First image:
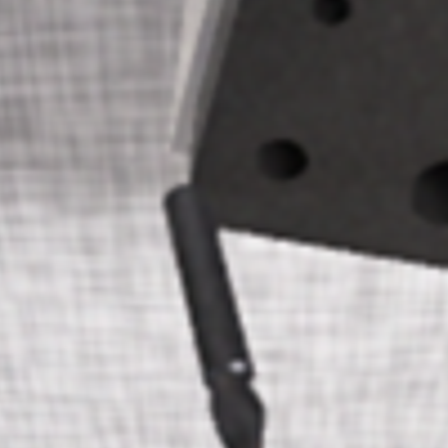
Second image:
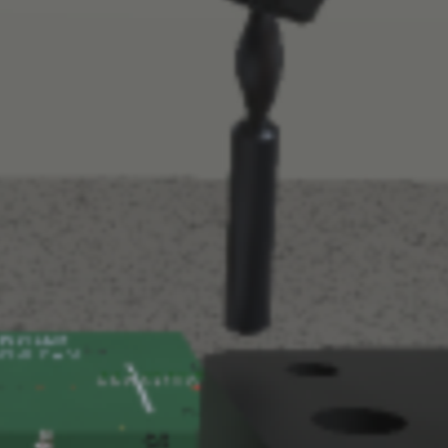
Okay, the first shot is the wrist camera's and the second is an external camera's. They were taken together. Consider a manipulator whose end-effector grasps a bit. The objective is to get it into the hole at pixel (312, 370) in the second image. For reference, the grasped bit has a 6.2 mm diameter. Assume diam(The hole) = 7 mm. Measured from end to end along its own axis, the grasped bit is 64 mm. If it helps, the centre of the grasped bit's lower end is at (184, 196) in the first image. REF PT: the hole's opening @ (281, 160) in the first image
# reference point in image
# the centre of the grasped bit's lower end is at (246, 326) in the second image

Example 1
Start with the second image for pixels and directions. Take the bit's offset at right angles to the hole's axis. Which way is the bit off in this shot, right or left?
It's off to the left.
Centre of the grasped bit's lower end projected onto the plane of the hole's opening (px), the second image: (245, 348)
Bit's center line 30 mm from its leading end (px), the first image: (233, 392)
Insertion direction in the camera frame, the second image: [-0.03, 0.95, 0.32]
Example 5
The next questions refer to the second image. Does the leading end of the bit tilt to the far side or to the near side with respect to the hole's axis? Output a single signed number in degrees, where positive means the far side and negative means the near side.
15
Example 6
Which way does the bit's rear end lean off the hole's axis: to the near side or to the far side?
Near side
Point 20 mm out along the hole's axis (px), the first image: (282, 271)
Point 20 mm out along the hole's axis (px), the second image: (321, 216)
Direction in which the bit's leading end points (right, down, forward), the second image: [-0.01, 0.83, 0.55]
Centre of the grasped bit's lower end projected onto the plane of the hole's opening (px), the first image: (186, 181)
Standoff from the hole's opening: 3 mm
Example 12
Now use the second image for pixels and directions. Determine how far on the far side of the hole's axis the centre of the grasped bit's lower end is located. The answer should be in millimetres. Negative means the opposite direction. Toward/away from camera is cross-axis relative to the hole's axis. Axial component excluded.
9
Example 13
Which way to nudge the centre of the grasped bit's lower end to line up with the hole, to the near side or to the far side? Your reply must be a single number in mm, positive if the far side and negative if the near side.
-9
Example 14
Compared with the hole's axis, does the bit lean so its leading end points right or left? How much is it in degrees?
0 degrees
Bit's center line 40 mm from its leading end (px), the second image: (259, 41)
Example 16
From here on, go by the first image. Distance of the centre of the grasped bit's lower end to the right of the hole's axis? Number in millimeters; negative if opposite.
-12
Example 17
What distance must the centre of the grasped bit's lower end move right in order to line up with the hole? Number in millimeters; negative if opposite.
12
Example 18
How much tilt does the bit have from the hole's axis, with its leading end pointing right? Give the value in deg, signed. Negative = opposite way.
-13
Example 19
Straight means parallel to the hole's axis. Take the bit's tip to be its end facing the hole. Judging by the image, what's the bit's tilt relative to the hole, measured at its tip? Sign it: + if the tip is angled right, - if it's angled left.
-13°
